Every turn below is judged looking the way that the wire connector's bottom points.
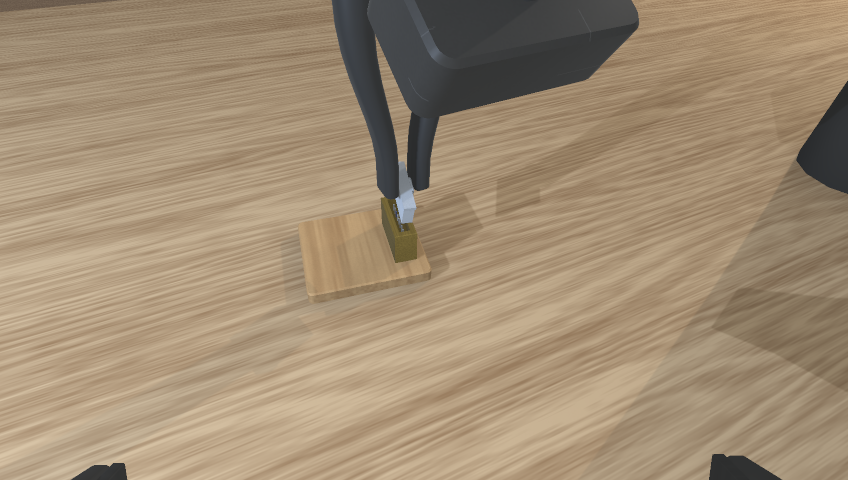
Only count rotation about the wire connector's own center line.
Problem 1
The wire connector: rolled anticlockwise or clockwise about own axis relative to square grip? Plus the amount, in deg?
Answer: 14 degrees clockwise
